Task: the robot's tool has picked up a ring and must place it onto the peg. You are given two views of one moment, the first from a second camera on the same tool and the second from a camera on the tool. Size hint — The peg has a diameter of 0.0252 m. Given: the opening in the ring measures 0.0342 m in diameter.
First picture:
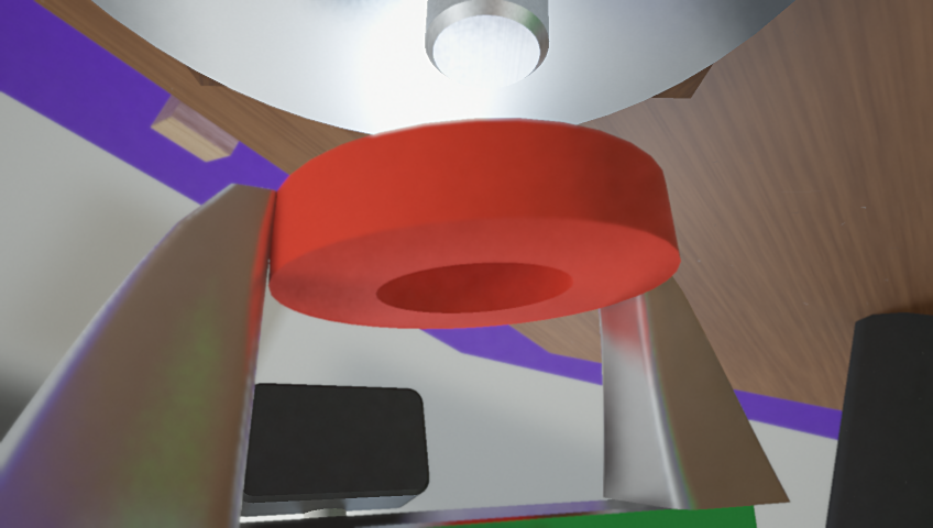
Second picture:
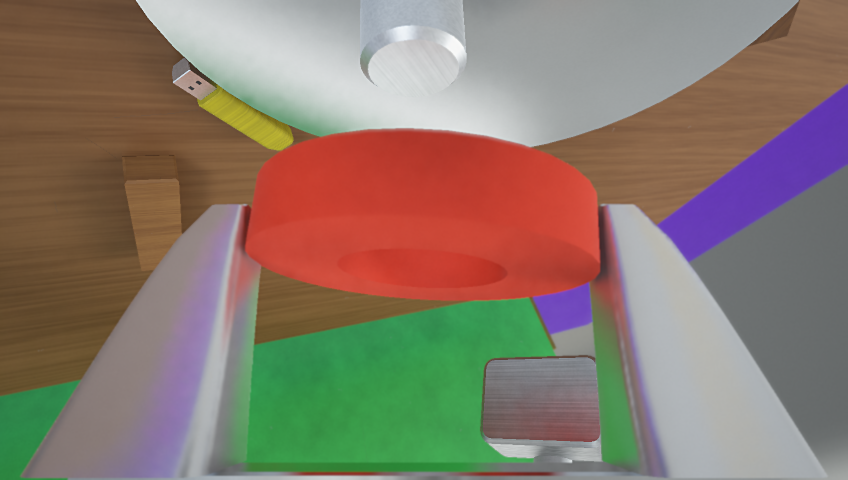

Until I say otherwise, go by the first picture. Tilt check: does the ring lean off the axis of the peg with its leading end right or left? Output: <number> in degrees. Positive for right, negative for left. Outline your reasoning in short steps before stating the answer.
Leading end at (469, 220)
10 mm back along its center line: (473, 273)
If it were straight, that would be at (468, 273)
The difference has a component of 5.3 px right
At about 5.66 px/mm, that's 5.3 / 5.66 = 0.9 mm
Its tail end leans asin(0.9 / 10) = 5° that way, so its leading end points left
Final answer: -5
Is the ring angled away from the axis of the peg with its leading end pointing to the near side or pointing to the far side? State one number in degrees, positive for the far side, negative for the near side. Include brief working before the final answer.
If it were straight, the ring would be seen about 67° from end-on
It's seen about 68° from end-on
Its tail end leans 68 - 67 = 1° to the far side, so its leading end points to the near side
Final answer: -1
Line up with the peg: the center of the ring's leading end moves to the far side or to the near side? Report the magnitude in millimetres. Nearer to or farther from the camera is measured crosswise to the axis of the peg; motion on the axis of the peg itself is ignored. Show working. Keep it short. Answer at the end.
The first picture: leading end at (469, 220), peg at (486, 55)
The second picture: leading end at (425, 209), peg at (413, 70)
Let g be the gap along the axis, d the offset away from the first picture's camera, and s the offset to the right in the first picture
s ≈ -2.3 mm
In the first picture it looks 28.2 mm out along the axis: 0.77 g + 0.64 d + 0.01 s = 28.2
In the second picture it looks 27.5 mm out along the axis: 0.8 g - 0.54 d + 0.26 s = 27.5
Solving: g = 35.8 mm, d = 1.0 mm
Final answer: near side, 1.0 mm
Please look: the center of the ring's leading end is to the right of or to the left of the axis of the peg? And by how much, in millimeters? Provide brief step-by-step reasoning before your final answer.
Leading end at (469, 220), peg at (486, 55)
Gap along the axis ≈ 35.8 mm
Pushed straight on, it lands at (475, 58)
Its miss has a component of 11.2 px left
Scale that way ≈ 4.94 px/mm
Offset = 11.2 / 4.94 = 2.3 mm
Final answer: left, 2.3 mm
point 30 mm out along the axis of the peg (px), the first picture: (483, 190)
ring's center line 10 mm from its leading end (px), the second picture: (422, 255)
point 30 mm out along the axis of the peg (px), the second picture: (417, 187)
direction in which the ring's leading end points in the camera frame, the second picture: [0.06, -0.96, 0.28]
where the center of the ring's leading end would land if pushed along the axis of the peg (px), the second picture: (420, 65)
